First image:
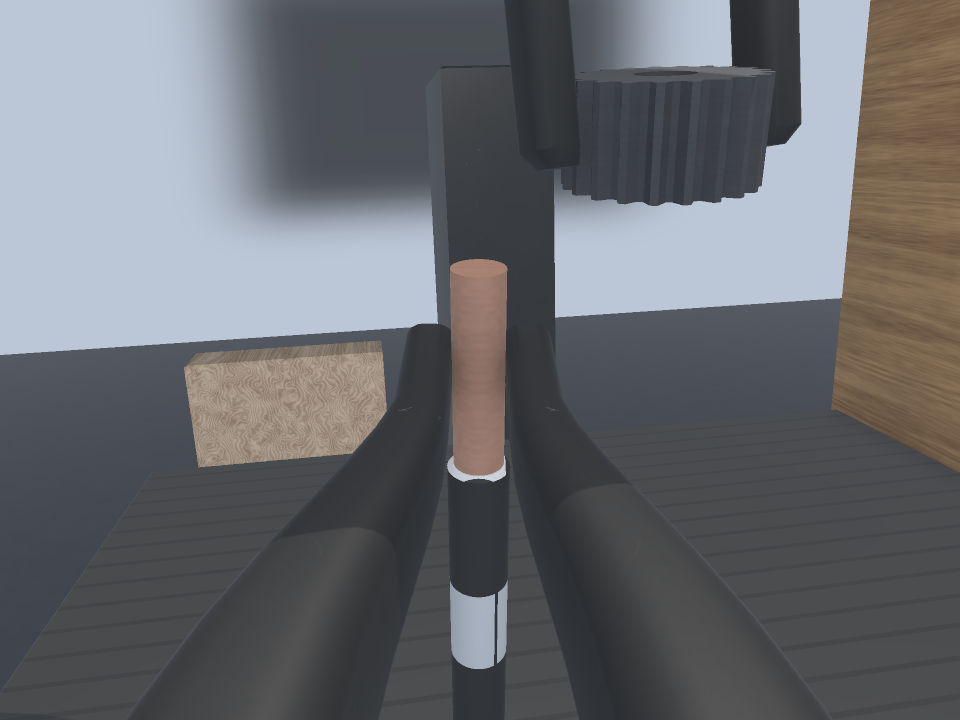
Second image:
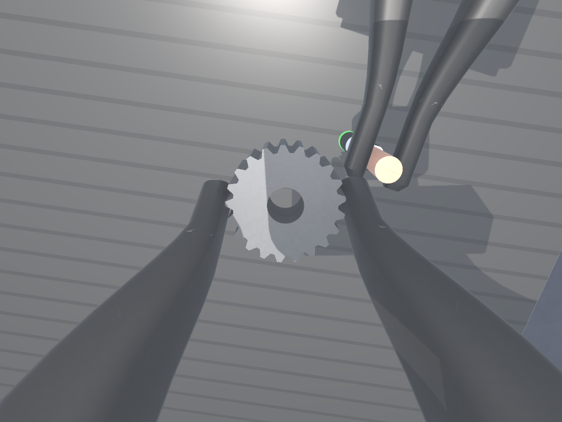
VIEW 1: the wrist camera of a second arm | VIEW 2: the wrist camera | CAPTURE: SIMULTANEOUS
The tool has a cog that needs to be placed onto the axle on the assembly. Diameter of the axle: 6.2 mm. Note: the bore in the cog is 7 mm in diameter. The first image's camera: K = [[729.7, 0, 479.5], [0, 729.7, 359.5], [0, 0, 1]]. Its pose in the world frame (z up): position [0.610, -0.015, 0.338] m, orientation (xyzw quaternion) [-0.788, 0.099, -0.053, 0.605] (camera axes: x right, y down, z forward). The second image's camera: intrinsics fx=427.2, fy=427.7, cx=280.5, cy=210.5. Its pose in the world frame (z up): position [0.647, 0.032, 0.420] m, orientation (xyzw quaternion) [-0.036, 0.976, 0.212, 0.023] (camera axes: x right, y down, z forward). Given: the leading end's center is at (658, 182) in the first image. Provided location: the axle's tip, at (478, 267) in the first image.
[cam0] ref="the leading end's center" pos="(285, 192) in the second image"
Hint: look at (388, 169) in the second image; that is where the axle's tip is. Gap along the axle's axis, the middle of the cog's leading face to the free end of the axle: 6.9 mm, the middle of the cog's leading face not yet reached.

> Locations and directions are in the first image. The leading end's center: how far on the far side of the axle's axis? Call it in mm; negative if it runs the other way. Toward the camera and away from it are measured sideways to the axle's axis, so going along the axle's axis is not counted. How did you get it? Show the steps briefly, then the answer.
The first image: leading end at (658, 182), axle at (478, 267)
The second image: leading end at (285, 192), axle at (388, 169)
Let g be the gap along the axis, d the offset away from the first image's camera, and s the offset to the right in the first image
s ≈ 19.5 mm
In the first image it looks 9.9 mm out along the axis: 0.95 g + 0.31 d - 0.04 s = 9.9
In the second image it looks 16.4 mm across the axis (down is positive): 0.98 d + 0.18 s = 16.4
Solving: g = 7.0 mm, d = 13.2 mm
So: 13.2
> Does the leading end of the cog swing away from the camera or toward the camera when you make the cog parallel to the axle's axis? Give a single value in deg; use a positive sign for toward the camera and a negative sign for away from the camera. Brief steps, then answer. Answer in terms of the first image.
Leading end at (658, 182)
10 mm back along its center line: (664, 92)
If it were straight, that would be at (667, 92)
The difference has a component of 0.0 px away from the camera
At about 1.28 px/mm, that's 0.0 / 1.28 = 0.0 mm
Its tail end leans asin(0.0 / 10) = 0° that way
So: 0
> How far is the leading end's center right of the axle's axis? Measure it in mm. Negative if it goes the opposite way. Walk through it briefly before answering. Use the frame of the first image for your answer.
Leading end at (658, 182), axle at (478, 267)
Gap along the axis ≈ 6.9 mm
Pushed straight on, it lands at (652, 240)
Its miss has a component of 171.4 px right
Scale that way ≈ 8.78 px/mm
Offset = 171.4 / 8.78 = 19.5 mm
So: 19.5
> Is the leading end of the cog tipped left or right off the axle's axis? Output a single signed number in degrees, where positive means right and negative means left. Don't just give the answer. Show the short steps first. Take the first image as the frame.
Leading end at (658, 182)
10 mm back along its center line: (664, 92)
If it were straight, that would be at (667, 92)
The difference has a component of 3.8 px left
At about 9.19 px/mm, that's 3.8 / 9.19 = 0.4 mm
Its tail end leans asin(0.4 / 10) = 2° that way, so its leading end points right
So: 2
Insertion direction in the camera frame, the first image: [0.00, 0.90, 0.43]
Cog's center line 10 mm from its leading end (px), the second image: (285, 203)
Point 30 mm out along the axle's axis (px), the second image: (427, 197)
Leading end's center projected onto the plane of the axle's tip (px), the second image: (286, 186)
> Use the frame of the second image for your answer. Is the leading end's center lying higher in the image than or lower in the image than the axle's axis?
Lower
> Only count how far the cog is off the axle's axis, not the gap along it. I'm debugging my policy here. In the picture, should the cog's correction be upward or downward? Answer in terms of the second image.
Upward
